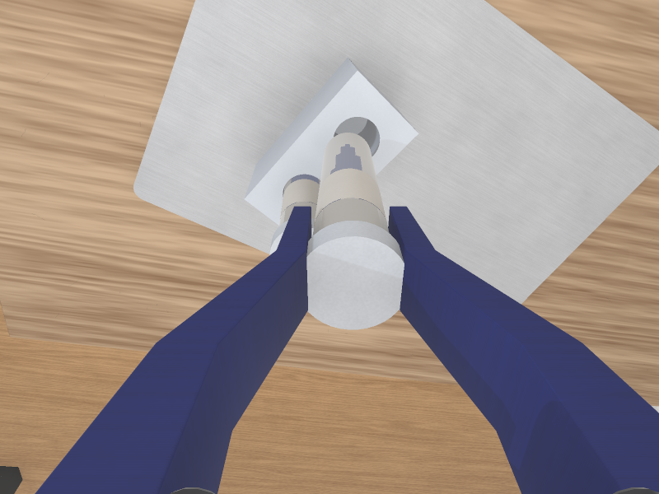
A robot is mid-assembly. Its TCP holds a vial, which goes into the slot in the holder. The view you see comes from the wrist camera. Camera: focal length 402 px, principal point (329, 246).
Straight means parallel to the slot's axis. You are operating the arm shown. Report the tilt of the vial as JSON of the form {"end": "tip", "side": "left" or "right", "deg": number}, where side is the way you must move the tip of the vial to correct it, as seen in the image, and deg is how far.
{"end": "tip", "side": "left", "deg": 3}

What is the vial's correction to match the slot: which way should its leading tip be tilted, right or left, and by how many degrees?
Left, 3 degrees

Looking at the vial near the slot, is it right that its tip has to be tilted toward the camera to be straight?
Yes

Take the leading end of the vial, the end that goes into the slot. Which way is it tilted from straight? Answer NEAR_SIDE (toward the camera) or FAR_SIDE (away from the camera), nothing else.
FAR_SIDE

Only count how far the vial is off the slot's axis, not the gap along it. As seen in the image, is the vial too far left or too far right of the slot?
Too far left

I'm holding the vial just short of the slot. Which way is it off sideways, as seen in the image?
Left.

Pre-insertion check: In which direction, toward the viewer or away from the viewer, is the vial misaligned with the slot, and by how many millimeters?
Away from the viewer, 2.3 mm

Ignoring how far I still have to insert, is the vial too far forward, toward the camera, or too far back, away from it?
It's too far back.
